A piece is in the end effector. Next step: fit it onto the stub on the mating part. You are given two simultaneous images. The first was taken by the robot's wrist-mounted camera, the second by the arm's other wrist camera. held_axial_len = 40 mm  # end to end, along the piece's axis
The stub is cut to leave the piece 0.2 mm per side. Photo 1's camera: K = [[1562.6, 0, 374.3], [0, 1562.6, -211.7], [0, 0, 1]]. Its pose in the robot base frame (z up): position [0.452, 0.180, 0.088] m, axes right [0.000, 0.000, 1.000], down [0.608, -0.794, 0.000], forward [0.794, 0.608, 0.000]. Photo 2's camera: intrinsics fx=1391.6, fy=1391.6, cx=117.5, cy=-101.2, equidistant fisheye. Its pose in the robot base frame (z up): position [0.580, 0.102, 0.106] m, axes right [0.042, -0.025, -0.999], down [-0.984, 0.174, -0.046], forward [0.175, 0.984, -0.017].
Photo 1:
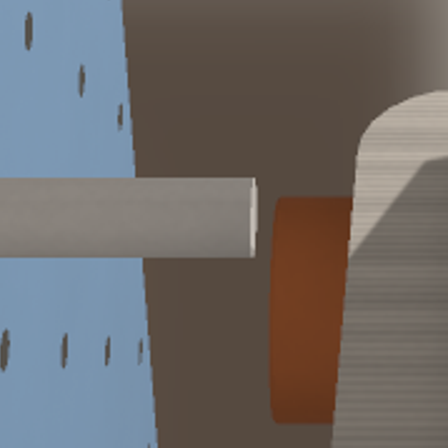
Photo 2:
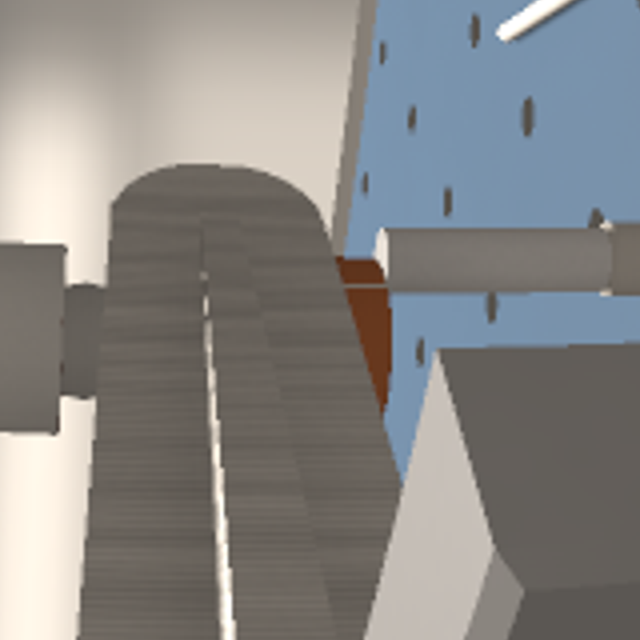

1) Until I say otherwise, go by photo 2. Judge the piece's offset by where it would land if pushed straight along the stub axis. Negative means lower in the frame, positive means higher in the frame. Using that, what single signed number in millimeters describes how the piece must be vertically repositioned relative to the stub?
+8 mm
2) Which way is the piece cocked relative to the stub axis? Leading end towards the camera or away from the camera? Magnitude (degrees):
0°
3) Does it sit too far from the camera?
No.
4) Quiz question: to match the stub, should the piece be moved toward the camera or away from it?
Away from it
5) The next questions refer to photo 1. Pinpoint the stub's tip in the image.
(253, 217)
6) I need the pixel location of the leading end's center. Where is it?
(275, 308)
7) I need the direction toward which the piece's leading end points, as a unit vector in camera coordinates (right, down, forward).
[-1.00, 0.00, 0.00]
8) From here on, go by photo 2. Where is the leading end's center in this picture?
(372, 347)
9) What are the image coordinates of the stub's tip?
(381, 261)
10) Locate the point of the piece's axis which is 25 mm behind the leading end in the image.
(76, 340)
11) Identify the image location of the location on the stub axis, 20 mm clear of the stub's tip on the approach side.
(163, 256)
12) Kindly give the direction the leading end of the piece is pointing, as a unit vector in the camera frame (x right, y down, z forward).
[1.00, 0.05, 0.02]
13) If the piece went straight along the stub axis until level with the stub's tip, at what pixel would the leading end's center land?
(401, 347)
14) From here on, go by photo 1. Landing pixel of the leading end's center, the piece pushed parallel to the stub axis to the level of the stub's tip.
(241, 308)
